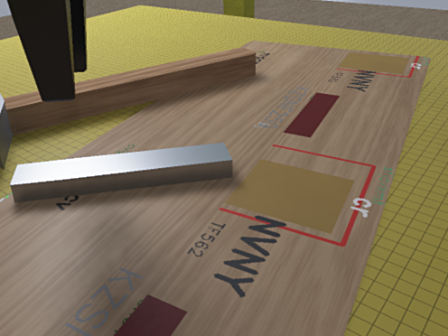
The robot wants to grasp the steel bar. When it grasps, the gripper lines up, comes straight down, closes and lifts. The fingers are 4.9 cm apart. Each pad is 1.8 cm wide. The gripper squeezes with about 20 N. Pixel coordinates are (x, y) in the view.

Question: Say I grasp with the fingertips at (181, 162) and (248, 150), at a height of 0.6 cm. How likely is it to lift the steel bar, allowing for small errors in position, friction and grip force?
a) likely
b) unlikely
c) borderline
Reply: b
